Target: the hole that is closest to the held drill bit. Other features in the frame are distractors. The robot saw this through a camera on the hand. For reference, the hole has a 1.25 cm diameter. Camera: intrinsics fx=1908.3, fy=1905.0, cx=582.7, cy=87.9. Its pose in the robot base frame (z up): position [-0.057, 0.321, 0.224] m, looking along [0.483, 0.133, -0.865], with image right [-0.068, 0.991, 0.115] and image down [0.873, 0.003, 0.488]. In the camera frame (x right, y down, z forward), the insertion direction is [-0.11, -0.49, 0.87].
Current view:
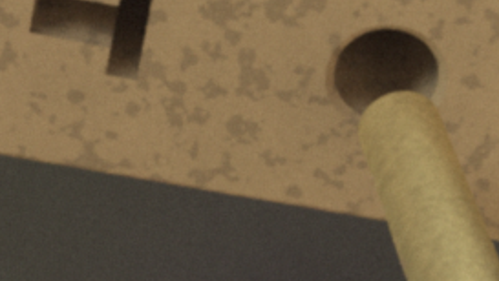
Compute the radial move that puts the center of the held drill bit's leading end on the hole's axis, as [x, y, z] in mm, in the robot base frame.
[-0.7, -1.1, 0.0]
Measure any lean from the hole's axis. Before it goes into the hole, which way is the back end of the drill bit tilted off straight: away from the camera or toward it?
The back end is tilted 3.6° away from the camera.
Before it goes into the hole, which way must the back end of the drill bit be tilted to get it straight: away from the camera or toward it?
The back end must be tilted 3.6° toward the camera.
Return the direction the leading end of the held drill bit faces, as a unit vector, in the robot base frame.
[-0.05, -0.17, -0.98]
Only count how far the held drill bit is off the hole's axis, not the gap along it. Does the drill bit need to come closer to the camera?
Yes.
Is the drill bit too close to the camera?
No.
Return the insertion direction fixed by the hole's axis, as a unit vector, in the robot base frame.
[0.00, 0.00, -1.00]
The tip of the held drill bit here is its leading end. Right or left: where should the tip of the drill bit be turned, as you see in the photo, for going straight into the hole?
right
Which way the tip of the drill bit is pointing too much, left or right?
It points too much to the left.
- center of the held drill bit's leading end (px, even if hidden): [397, 122]
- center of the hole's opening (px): [386, 78]
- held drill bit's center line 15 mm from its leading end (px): [425, 196]
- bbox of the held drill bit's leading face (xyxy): [365, 94, 430, 149]
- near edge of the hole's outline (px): [384, 32]
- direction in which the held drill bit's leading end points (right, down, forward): [-0.28, -0.53, 0.80]
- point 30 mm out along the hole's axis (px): [394, 216]
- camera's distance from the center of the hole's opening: 22.8 cm
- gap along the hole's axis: 0.0090 m
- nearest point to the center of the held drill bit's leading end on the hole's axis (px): [388, 116]
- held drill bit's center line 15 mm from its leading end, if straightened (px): [402, 191]
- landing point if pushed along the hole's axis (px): [395, 84]
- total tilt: 10.3°
